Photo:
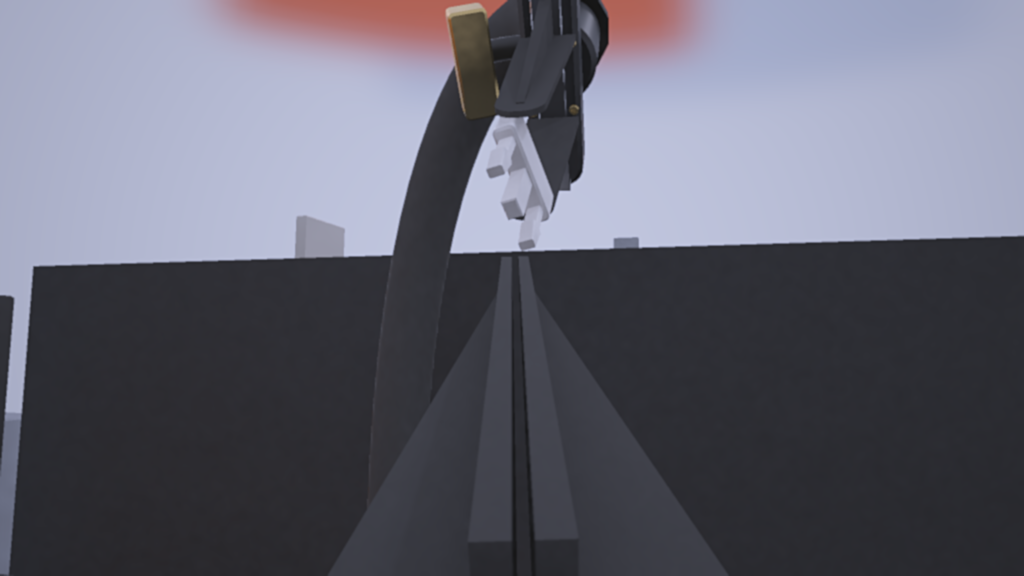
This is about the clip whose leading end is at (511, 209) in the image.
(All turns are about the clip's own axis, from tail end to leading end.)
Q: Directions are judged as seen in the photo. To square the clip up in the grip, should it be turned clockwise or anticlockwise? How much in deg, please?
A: 16° clockwise
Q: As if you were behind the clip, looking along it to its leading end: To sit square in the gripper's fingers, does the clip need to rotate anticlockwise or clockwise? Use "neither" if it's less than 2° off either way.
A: Anticlockwise
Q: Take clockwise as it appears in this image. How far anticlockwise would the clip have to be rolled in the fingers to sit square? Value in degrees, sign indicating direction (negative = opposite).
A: -16
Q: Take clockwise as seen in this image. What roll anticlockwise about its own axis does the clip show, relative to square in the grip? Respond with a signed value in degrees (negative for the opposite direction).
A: 16
